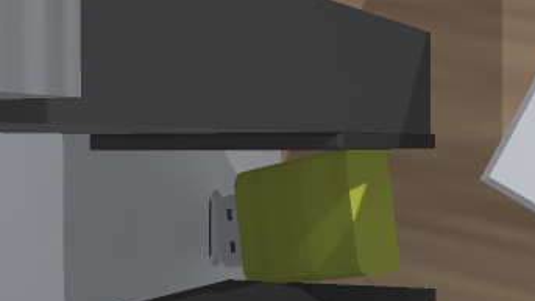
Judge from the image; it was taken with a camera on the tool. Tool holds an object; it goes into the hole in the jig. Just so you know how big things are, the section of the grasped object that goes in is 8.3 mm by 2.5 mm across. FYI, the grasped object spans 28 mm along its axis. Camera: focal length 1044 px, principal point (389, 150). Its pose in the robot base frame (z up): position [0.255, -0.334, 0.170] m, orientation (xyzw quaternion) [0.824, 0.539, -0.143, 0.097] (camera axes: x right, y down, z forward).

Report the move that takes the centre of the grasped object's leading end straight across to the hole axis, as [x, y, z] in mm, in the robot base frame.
[-0.2, 0.1, -2.7]
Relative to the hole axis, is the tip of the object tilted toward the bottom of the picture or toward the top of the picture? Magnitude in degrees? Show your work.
Tip at (226, 232)
20 mm back along its center line: (323, 217)
If it were straight, that would be at (388, 236)
The difference has a component of 16.9 px toward the top of the picture
At about 9.5 px/mm, that's 16.9 / 9.5 = 1.8 mm
Its tail end leans asin(1.8 / 20) = 5° that way, so its tip points toward the bottom of the picture
Answer: down, 5°
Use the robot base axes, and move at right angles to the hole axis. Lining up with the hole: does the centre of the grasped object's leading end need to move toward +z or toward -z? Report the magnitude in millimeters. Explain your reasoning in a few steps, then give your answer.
Move toward the bottom of the picture ≈ -0.4 mm, along [0.91, -0.40, 0.09]
Move away from the viewer ≈ 2.6 mm, along [0.08, -0.04, -1.00]
z: -0.4 × 0.09 + 2.6 × -1.0 = -2.6 mm
Answer: -z, 2.6 mm
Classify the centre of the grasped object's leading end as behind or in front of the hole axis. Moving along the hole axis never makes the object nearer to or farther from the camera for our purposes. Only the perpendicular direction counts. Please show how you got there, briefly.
Tip at (226, 232), hole at (215, 228)
Gap along the axis ≈ 2.9 mm
Pushed straight in, it lands at (204, 231)
Its miss has a component of 11.2 px toward the viewer
Scale that way ≈ 4.24 px/mm
Offset = 11.2 / 4.24 = 2.6 mm
Answer: in front
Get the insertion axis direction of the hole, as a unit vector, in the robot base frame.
[-0.40, -0.92, 0.00]
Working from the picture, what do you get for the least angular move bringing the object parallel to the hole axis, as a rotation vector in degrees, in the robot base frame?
[-29, 13, -8]
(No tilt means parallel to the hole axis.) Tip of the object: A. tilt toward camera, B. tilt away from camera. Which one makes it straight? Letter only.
A
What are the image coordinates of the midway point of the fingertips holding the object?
(328, 216)
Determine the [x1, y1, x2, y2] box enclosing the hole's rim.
[208, 190, 222, 266]
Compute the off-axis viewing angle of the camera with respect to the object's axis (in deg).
29°
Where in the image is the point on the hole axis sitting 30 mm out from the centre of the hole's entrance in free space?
(457, 234)
